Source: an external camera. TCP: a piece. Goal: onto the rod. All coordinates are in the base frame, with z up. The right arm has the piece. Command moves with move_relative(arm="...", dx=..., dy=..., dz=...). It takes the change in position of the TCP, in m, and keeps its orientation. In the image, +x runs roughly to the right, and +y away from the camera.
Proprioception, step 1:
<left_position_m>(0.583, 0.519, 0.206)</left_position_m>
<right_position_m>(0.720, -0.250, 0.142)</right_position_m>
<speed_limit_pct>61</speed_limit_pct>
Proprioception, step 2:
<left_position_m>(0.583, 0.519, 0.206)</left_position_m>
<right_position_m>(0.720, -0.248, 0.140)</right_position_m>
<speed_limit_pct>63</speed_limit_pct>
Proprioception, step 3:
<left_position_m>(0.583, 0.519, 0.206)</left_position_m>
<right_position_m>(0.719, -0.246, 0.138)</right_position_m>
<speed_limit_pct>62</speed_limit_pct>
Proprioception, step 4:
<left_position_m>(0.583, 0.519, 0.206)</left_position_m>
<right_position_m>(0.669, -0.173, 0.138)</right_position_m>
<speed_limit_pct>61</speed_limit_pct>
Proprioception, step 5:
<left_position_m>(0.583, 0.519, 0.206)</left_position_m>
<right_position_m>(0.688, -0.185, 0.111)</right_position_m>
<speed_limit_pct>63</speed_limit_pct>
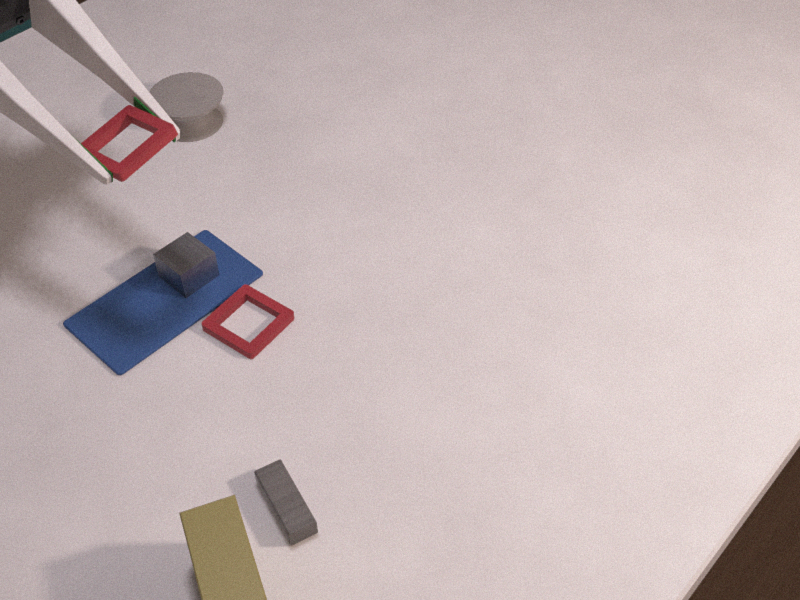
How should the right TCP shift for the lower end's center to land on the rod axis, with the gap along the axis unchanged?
move_relative(arm="right", dx=0.011, dy=0.017, dz=0.000)
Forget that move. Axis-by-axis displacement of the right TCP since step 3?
(-0.031, 0.061, -0.027)
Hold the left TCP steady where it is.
move_relative(arm="left", dx=0.000, dy=0.000, dz=0.000)
